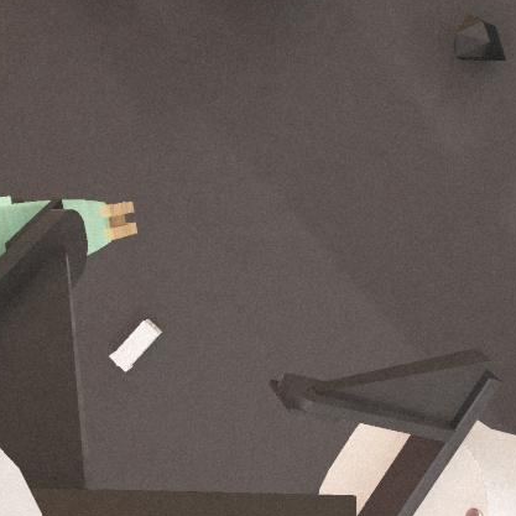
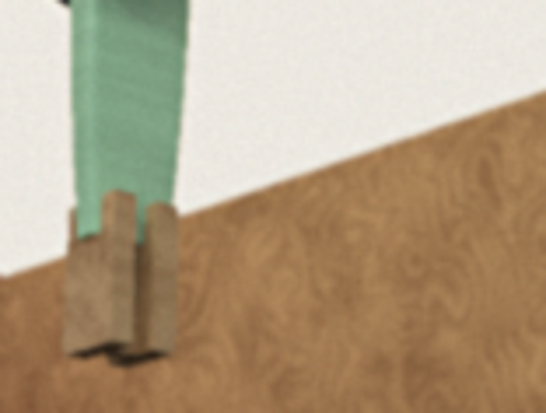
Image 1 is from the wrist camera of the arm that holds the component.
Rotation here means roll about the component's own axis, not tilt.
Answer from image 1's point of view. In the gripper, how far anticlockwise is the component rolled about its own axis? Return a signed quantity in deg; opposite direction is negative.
7
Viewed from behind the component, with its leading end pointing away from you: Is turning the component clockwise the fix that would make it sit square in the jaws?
yes
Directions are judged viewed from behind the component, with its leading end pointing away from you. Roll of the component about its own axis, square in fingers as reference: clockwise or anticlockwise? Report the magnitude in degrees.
7 degrees anticlockwise
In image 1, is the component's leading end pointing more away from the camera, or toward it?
away
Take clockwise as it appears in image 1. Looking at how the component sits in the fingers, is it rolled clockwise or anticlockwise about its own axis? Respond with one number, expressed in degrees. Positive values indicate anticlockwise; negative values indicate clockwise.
7
